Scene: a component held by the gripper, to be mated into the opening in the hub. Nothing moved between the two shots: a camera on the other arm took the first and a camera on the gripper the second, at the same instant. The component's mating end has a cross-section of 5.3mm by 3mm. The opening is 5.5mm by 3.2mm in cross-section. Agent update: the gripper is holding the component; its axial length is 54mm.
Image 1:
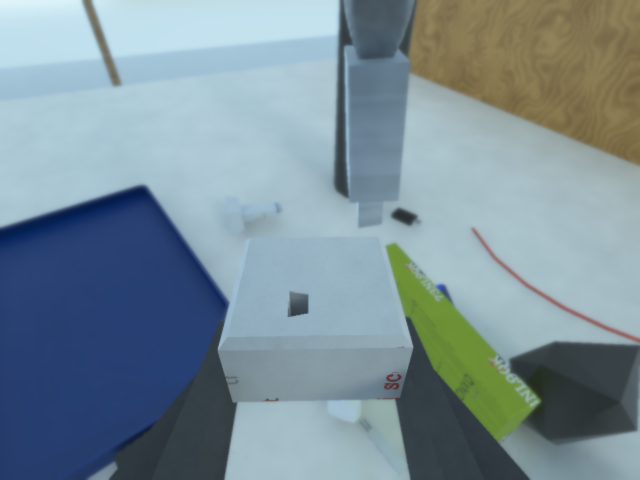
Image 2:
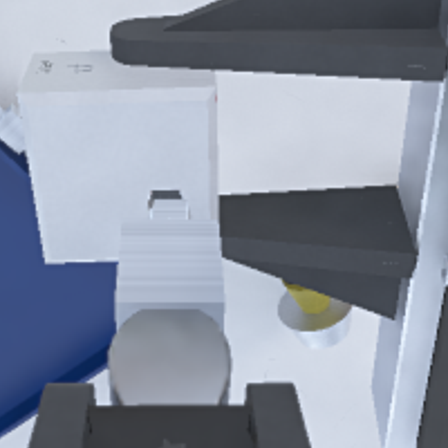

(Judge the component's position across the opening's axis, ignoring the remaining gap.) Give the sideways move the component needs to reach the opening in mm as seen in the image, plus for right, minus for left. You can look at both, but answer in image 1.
-9.8 mm
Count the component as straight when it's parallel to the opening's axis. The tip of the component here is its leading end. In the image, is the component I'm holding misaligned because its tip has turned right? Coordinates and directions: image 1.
Yes
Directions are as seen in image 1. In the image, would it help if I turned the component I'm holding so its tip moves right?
No
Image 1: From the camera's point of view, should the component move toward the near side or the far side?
Toward the far side.
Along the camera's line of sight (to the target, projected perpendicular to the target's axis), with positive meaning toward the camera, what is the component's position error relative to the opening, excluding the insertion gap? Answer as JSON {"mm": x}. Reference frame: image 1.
{"mm": 0.6}
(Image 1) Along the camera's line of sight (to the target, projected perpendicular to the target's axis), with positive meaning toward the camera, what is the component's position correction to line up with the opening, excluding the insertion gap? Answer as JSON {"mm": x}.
{"mm": -0.6}
